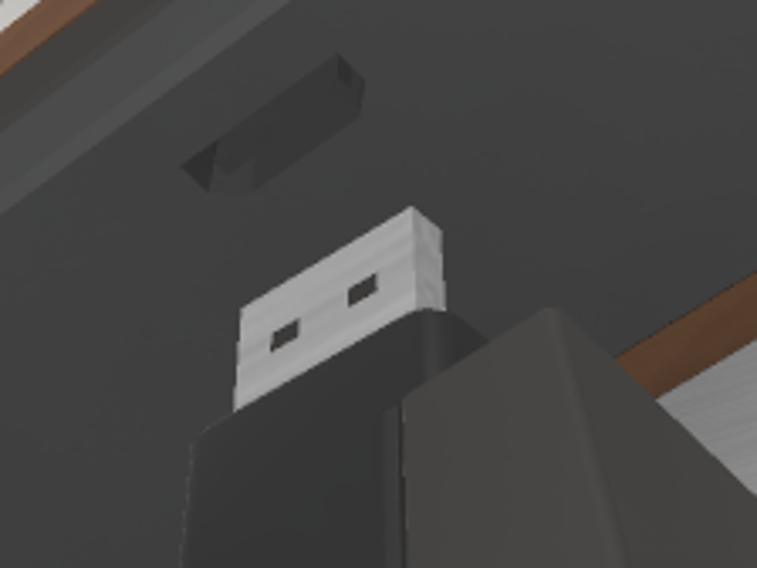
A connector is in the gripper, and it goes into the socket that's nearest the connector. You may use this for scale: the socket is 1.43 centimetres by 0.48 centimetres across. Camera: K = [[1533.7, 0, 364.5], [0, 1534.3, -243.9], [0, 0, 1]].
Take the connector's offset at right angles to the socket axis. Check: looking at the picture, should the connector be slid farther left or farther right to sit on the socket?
Farther left
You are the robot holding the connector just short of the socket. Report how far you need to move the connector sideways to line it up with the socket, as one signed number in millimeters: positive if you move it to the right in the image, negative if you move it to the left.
-5.2 mm
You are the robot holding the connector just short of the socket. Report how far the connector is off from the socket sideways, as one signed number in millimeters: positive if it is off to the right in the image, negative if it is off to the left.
+5.2 mm
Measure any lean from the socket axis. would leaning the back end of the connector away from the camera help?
no
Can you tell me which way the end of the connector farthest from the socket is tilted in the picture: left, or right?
Right
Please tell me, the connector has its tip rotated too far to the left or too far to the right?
Too far to the left.
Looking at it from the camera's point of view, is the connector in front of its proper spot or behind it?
behind
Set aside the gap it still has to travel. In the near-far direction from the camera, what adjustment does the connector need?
Move it nearer the camera.
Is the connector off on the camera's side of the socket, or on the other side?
the other side
